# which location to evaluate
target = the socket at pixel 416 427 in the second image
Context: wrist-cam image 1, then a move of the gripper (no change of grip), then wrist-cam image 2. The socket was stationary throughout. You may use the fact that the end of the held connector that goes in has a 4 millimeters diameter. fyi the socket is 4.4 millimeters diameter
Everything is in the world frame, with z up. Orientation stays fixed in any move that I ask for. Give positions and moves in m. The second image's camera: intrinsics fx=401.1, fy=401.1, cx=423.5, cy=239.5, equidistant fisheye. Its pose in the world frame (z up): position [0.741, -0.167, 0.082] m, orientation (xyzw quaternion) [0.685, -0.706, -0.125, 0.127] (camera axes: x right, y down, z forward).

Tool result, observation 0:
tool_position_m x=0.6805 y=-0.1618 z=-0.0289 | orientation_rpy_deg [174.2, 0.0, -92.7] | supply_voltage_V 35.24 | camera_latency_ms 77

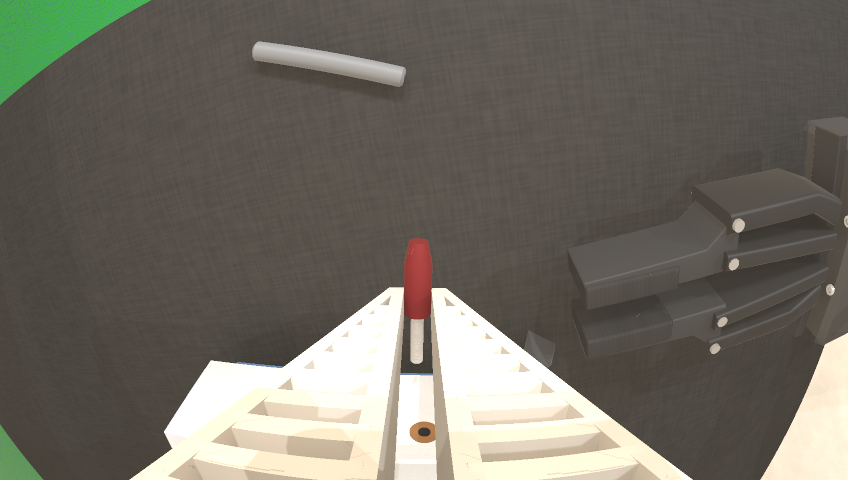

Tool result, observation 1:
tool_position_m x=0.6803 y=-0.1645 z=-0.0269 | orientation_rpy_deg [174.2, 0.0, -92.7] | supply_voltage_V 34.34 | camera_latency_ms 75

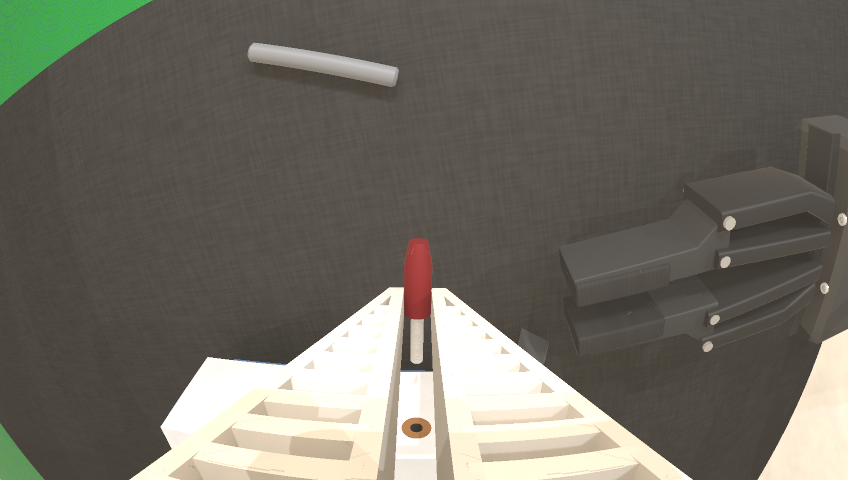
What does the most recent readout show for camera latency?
75 ms
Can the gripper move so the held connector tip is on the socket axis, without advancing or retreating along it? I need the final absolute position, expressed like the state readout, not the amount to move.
x=0.6803 y=-0.1647 z=-0.0207
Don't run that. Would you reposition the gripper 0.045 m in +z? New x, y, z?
x=0.6803 y=-0.1645 z=0.0181
